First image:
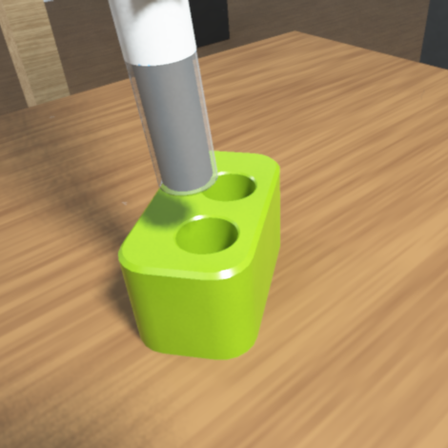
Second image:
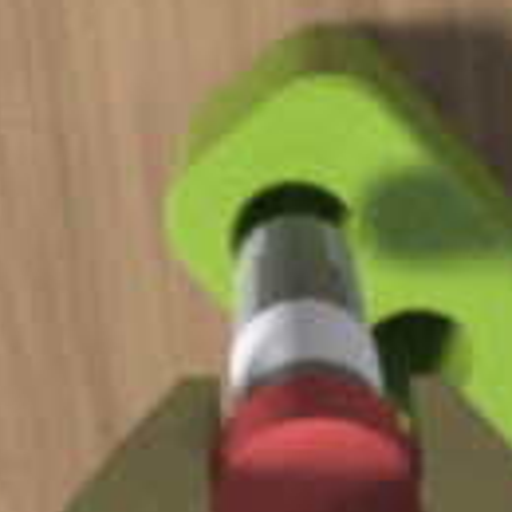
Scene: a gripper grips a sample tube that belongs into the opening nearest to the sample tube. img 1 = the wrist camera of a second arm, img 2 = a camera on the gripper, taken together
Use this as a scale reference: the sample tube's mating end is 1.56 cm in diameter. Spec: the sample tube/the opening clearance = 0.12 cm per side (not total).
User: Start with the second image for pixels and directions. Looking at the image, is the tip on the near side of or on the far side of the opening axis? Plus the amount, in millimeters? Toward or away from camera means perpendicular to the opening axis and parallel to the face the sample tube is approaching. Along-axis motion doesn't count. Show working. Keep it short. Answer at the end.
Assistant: The second image: tip at (296, 269), opening at (295, 241)
The first image: tip at (188, 181), opening at (206, 233)
Let g be the gap along the axis, d the offset away from the second image's camera, and s the offset to the right in the second image
s ≈ 0.2 mm
In the second image it looks 3.7 mm out along the axis: 0.37 g + 0.93 d = 3.7
In the first image it looks 14.0 mm out along the axis: 0.81 g + 0.28 d + 0.51 s = 14.0
Solving: g = 18.3 mm, d = -3.3 mm
Answer: near side, 3.3 mm
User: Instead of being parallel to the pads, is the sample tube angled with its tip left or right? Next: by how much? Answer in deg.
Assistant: left, 2 degrees
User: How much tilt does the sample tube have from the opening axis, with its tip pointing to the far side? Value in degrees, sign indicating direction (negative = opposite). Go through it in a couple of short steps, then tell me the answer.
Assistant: If it were straight, the sample tube would be seen about 23° from end-on
It's seen about 19° from end-on
Its back end leans 23 - 19 = 4° to the near side, so its tip points to the far side
Answer: 4
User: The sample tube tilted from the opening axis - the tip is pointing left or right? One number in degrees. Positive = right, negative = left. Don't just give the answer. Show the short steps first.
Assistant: Tip at (296, 269)
50 mm back along its center line: (310, 434)
If it were straight, that would be at (298, 461)
The difference has a component of 12.0 px right
At about 10.17 px/mm, that's 12.0 / 10.17 = 1.2 mm
Its back end leans asin(1.2 / 50) = 1° that way, so its tip points left
Answer: -1
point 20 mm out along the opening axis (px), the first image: (199, 172)
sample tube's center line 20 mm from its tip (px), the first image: (172, 108)
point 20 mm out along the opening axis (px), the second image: (295, 297)
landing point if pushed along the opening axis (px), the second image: (296, 219)
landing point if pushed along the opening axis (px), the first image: (196, 237)
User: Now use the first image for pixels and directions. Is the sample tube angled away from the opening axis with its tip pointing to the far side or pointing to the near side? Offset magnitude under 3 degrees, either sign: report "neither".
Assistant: neither
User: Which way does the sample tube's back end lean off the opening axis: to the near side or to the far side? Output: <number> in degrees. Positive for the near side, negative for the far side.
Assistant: 0
